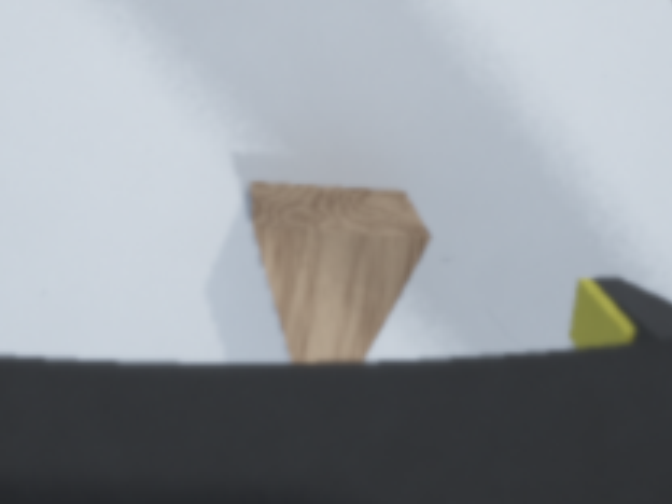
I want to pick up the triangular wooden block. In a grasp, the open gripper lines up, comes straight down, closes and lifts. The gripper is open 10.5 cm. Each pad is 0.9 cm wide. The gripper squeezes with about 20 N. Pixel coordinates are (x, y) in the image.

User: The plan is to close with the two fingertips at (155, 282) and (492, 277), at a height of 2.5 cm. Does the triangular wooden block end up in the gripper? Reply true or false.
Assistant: true
